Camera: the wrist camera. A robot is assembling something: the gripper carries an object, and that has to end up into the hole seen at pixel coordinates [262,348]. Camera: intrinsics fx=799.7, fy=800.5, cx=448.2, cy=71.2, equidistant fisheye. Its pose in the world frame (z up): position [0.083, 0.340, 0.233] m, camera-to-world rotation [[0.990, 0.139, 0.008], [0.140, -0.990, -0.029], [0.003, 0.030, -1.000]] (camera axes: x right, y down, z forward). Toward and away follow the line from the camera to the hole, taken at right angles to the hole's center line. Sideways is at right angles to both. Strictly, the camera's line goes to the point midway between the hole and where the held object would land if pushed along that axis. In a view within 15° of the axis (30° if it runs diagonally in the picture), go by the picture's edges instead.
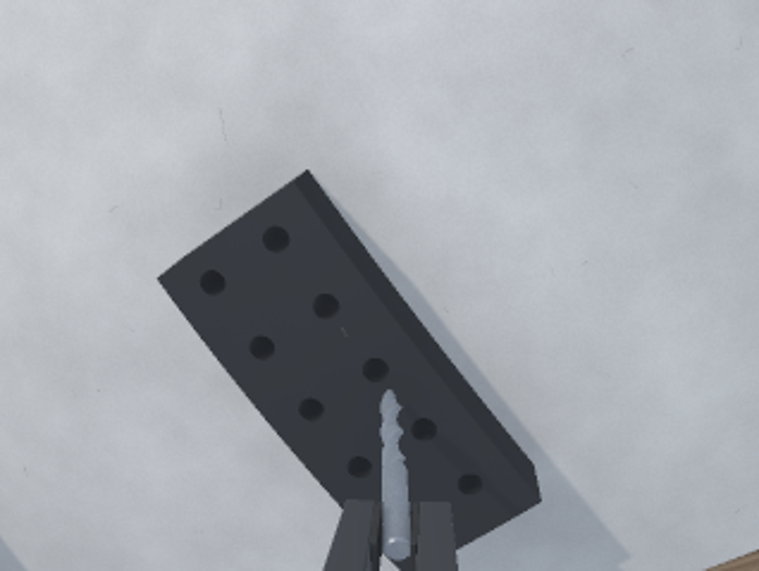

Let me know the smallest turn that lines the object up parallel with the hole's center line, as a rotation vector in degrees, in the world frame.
[1, -5, 0]
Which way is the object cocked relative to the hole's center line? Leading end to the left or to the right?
left
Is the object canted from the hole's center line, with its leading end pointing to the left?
yes
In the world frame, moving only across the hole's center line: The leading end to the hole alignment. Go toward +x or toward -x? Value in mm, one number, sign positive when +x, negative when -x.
-38
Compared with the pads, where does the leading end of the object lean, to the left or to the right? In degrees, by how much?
left, 5 deg
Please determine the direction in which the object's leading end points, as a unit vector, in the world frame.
[-0.08, -0.01, -1.00]
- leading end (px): (390, 398)
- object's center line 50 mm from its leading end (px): (394, 490)
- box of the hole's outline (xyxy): [249, 335, 275, 360]
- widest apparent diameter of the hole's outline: 27 px
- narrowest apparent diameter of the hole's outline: 24 px
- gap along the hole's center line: 3 mm
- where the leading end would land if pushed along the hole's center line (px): (391, 393)
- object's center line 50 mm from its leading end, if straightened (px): (376, 490)
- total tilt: 5 deg
